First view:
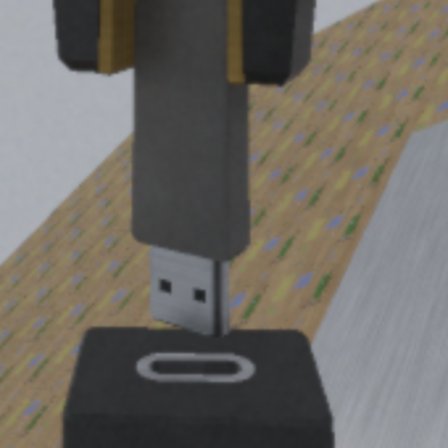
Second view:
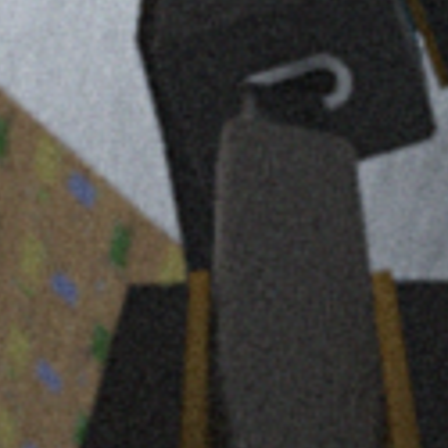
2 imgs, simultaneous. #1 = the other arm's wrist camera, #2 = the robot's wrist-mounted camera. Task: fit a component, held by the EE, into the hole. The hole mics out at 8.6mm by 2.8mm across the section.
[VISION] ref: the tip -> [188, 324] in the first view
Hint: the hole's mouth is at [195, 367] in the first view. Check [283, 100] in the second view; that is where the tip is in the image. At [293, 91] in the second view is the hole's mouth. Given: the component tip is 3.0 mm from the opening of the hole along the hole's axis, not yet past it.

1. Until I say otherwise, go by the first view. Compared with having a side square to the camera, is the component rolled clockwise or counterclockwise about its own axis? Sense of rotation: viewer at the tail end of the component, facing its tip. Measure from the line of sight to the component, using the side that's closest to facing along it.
clockwise

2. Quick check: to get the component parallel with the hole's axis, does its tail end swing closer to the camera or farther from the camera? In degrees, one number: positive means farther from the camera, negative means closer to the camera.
-1

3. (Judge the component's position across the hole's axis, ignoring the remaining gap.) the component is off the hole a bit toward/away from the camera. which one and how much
away, 1 mm

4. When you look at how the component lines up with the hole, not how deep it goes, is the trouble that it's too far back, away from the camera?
Yes

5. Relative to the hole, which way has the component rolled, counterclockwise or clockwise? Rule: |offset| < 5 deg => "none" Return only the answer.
clockwise

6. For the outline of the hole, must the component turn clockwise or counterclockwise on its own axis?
counterclockwise

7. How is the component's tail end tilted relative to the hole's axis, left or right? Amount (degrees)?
right, 2 deg
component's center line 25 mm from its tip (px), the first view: [190, 49]
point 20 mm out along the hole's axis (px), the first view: [190, 138]
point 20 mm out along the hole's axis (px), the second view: [298, 272]
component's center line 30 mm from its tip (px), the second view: [297, 410]
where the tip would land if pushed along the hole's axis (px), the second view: [283, 77]
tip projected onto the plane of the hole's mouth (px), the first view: [189, 359]

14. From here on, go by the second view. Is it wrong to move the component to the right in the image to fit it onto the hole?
No

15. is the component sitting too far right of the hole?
no
